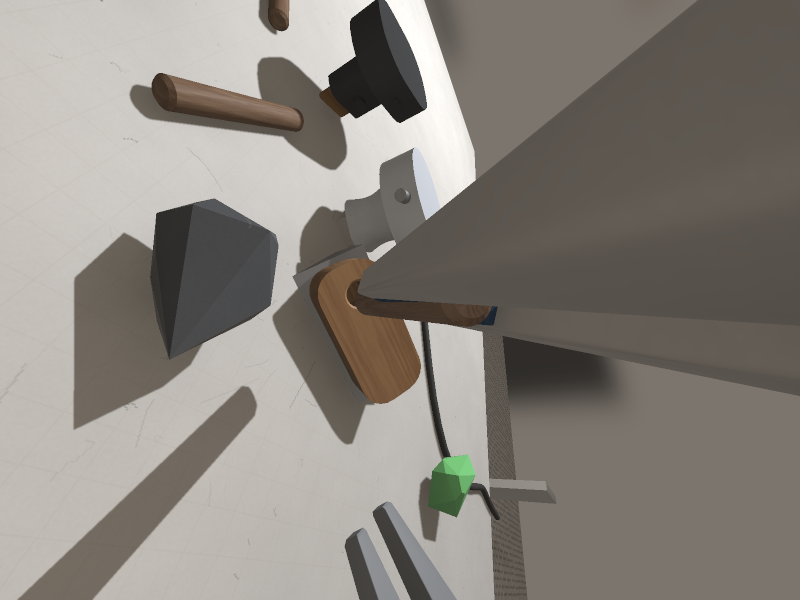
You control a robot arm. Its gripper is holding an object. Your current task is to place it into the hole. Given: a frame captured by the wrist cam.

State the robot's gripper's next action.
Tilt the object's back end 5.2 deg down in the image and 9.0 deg away from the camera, pivoting on its leading end. Shift the object 1.9 mm up in the image and 3.9 mm away from the camera. Then guide it straight in.
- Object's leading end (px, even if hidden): (367, 301)
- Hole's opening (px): (360, 294)
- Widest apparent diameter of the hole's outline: 27 px
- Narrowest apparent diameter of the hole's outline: 25 px
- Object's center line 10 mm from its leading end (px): (374, 301)
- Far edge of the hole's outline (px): (371, 297)
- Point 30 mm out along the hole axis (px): (388, 302)
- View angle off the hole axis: 20.6 deg
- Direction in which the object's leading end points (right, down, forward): [-0.35, 0.02, 0.94]
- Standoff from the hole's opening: 20.6 mm
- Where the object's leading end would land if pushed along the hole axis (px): (350, 296)
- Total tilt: 10.3 deg
